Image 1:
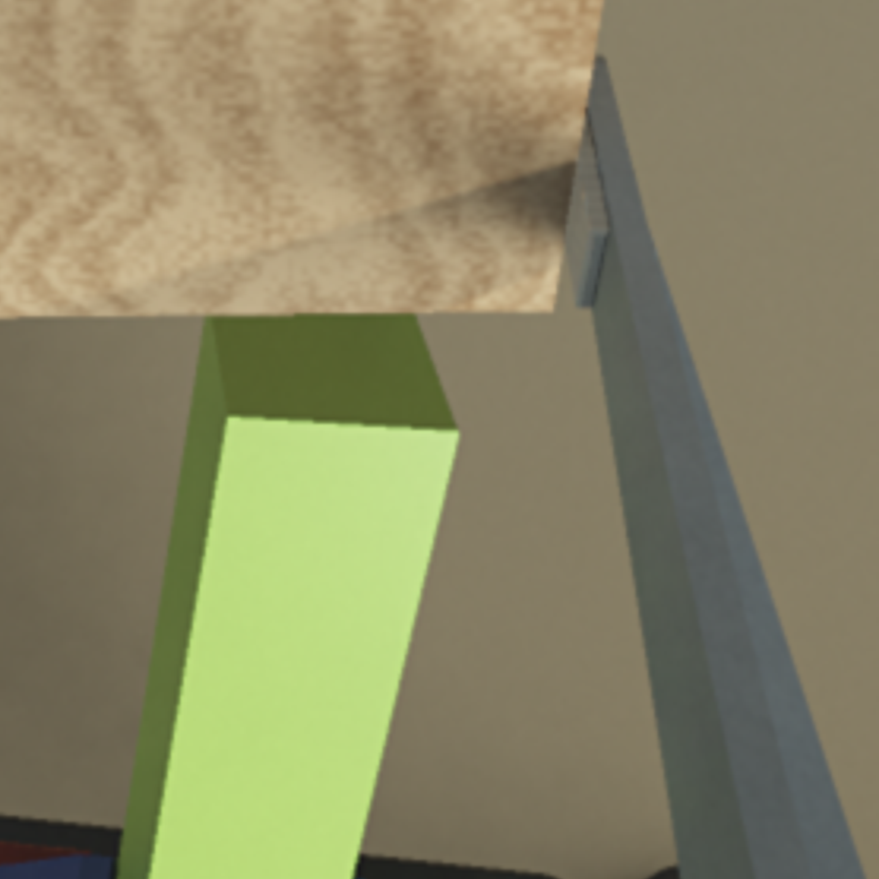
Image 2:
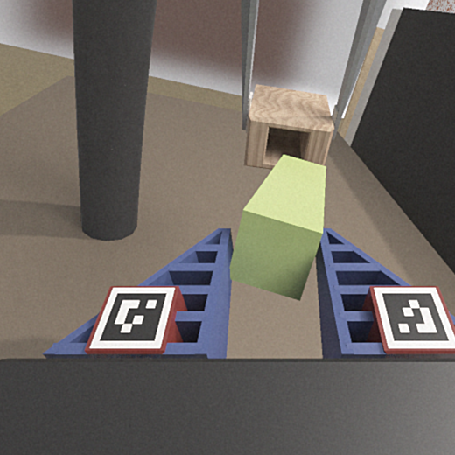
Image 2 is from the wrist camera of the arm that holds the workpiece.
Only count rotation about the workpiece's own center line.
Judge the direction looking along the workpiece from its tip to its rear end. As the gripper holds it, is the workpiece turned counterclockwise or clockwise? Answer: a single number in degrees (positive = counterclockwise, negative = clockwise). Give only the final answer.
14.4

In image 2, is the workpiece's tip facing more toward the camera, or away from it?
Away
